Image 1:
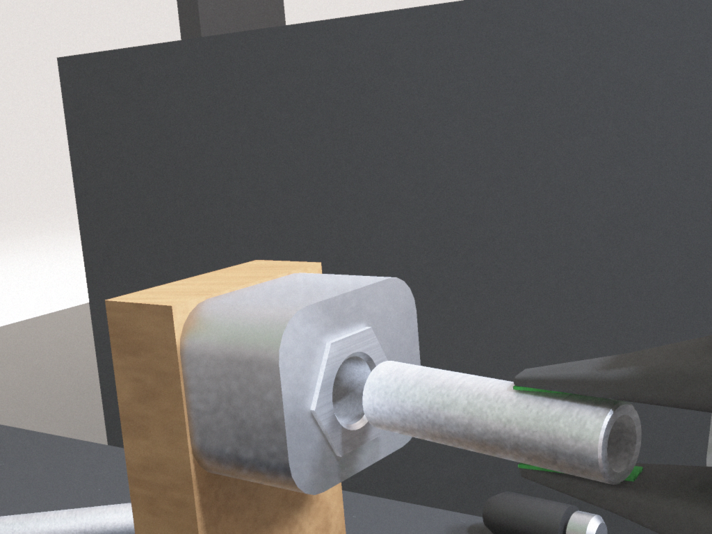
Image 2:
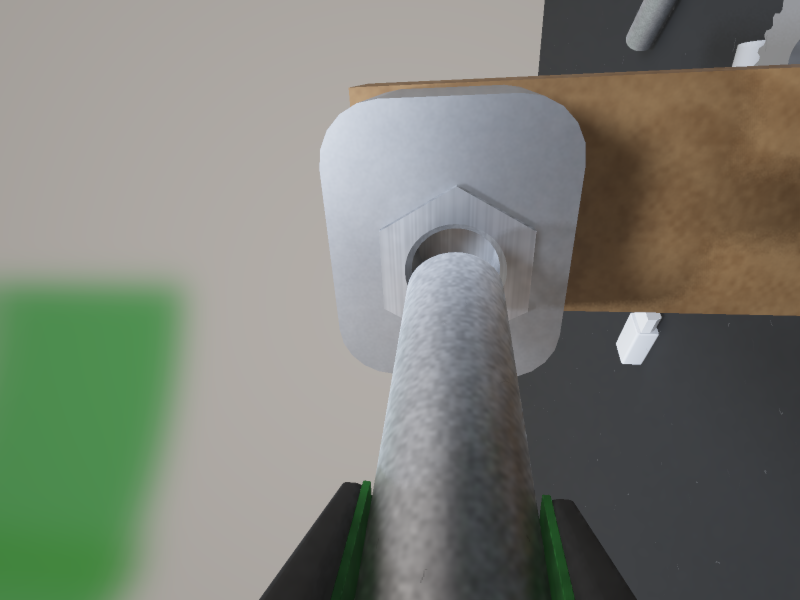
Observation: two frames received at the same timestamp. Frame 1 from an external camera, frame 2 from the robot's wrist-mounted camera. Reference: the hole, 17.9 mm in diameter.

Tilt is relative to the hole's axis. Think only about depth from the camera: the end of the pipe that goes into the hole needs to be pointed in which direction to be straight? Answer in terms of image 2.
Away from the camera

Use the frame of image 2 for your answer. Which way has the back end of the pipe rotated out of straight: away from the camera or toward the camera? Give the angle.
Away from the camera, 7°
